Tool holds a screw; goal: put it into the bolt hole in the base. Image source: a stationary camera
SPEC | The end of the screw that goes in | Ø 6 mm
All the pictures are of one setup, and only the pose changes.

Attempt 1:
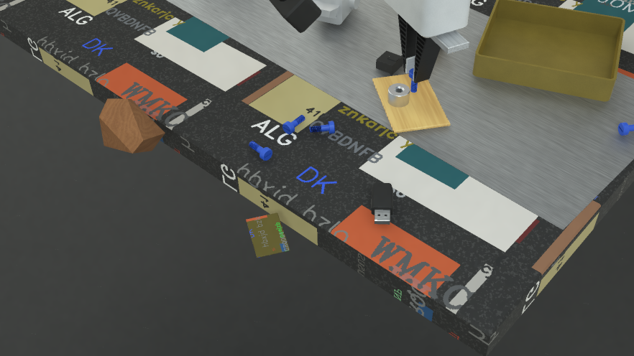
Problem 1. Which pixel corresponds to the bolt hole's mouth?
(399,89)
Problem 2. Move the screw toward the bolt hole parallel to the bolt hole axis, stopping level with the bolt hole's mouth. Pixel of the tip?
(413,91)
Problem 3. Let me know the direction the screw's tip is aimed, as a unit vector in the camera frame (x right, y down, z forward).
[0.02, 0.73, 0.69]

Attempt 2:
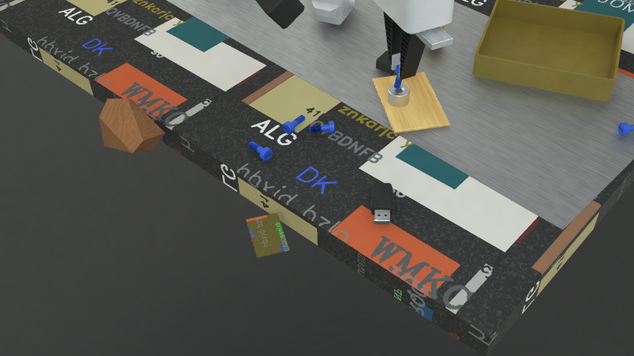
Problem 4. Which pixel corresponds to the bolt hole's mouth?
(399,89)
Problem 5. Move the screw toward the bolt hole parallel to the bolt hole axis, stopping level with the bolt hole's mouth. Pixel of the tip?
(396,90)
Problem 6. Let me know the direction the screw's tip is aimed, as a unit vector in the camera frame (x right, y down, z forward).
[-0.13, 0.71, 0.69]

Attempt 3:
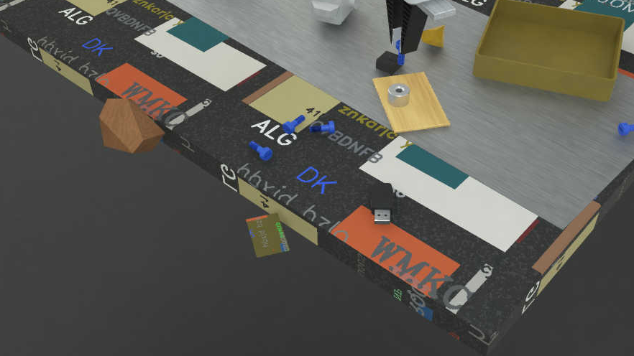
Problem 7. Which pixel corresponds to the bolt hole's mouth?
(399,89)
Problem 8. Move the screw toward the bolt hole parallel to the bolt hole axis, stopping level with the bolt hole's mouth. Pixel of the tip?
(399,89)
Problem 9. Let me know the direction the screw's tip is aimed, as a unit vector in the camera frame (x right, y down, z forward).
[0.02, 0.73, 0.69]

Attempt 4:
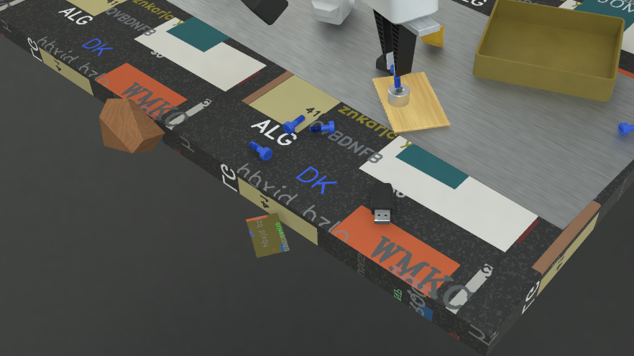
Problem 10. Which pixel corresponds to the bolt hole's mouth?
(399,89)
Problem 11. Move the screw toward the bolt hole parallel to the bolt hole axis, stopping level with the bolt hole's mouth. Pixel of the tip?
(397,88)
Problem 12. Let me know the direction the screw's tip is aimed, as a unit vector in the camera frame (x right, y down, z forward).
[0.12, 0.79, 0.60]

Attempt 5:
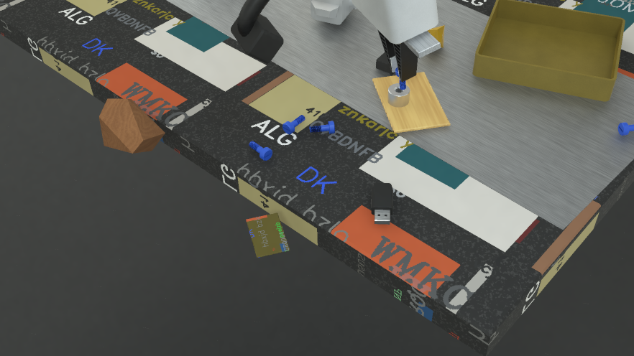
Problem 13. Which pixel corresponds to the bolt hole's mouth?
(399,89)
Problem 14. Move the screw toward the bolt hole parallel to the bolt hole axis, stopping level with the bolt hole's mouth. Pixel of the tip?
(402,92)
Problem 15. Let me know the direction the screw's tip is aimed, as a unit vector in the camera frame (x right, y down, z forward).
[0.14, 0.68, 0.72]

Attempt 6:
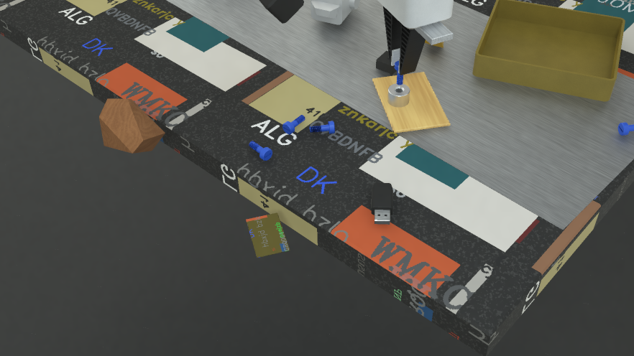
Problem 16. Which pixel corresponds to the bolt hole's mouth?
(399,89)
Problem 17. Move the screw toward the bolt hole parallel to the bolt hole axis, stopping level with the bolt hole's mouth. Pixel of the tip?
(399,89)
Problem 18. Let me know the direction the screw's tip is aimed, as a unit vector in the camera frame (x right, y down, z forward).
[0.02, 0.73, 0.69]

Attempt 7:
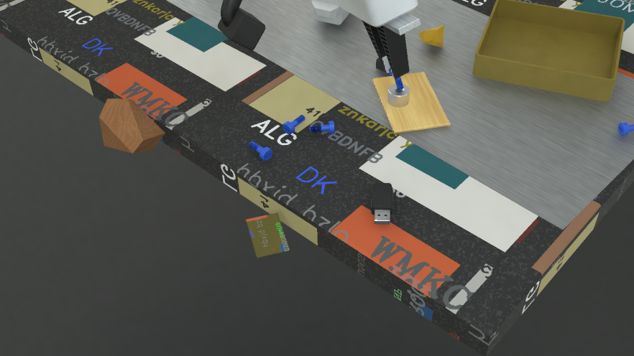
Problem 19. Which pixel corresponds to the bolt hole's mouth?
(399,89)
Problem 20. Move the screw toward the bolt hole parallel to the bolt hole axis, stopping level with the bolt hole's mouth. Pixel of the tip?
(400,89)
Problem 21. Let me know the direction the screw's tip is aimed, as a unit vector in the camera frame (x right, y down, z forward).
[0.32, 0.78, 0.54]

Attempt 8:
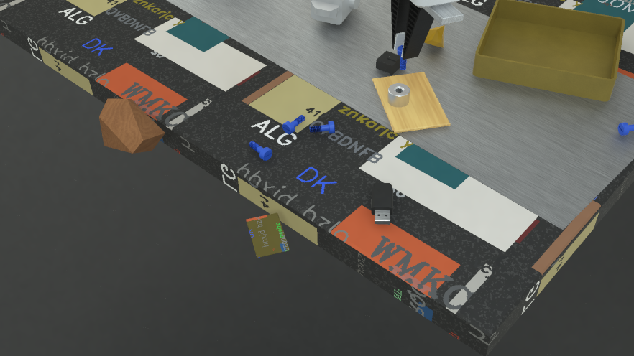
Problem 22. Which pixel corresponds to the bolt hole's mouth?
(399,89)
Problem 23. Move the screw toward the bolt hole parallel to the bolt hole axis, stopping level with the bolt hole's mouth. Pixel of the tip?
(401,90)
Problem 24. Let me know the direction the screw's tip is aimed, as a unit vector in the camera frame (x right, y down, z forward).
[0.05, 0.72, 0.69]
